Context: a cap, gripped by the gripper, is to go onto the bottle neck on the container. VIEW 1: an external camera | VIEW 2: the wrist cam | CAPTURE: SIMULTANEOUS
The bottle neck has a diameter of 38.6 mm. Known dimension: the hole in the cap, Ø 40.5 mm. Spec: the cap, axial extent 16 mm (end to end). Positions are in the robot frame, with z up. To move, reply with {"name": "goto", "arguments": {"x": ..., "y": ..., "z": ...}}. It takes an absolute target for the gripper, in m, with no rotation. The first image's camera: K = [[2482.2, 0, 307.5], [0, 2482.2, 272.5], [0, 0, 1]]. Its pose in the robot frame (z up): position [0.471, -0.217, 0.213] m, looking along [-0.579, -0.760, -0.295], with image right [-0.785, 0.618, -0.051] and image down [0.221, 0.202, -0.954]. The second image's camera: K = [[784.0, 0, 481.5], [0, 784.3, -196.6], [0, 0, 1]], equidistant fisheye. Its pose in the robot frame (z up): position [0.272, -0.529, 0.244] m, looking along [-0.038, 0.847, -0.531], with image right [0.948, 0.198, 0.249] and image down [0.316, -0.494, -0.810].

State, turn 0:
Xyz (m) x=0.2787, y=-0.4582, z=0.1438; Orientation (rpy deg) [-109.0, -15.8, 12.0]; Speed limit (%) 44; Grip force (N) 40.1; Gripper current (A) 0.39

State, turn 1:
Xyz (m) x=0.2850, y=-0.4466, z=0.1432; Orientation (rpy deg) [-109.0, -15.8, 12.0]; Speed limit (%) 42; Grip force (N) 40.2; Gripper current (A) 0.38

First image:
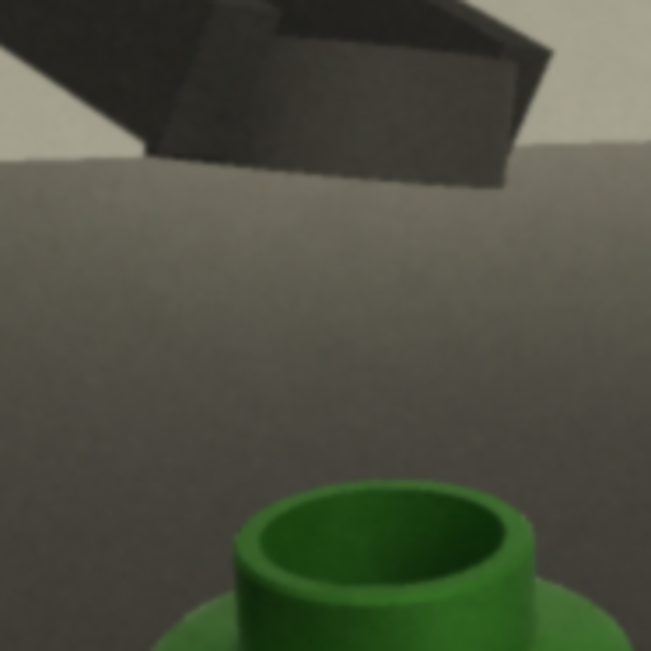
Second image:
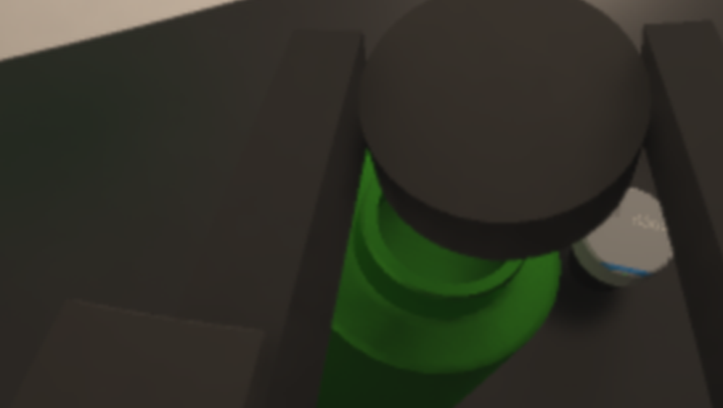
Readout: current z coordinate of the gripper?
0.1432

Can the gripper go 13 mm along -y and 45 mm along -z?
{"name": "goto", "arguments": {"x": 0.2850, "y": -0.4596, "z": 0.0982}}

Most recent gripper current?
0.38 A

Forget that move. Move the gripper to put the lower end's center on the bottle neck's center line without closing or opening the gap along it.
{"name": "goto", "arguments": {"x": 0.2841, "y": -0.4394, "z": 0.1432}}
